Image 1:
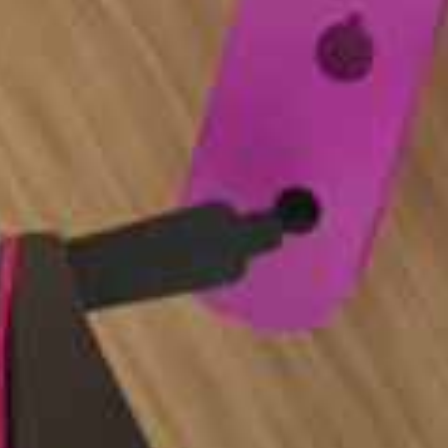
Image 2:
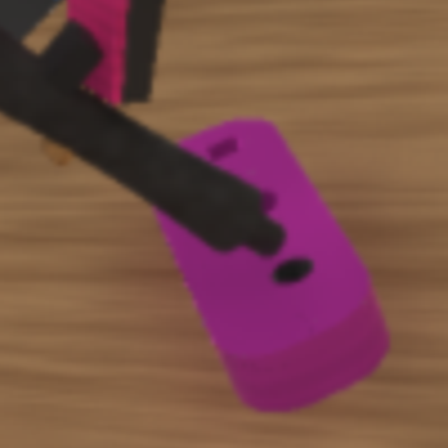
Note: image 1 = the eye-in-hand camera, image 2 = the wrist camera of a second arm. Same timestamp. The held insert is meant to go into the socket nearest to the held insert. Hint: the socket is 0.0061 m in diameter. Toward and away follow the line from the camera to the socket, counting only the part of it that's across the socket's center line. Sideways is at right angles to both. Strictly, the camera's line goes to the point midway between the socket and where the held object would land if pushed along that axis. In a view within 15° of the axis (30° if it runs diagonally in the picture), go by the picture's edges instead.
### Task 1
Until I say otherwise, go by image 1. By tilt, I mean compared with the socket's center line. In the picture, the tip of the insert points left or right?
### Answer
right
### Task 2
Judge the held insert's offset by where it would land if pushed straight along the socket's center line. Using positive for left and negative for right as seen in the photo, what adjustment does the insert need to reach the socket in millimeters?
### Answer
-1 mm
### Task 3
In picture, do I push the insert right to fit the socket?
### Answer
Yes
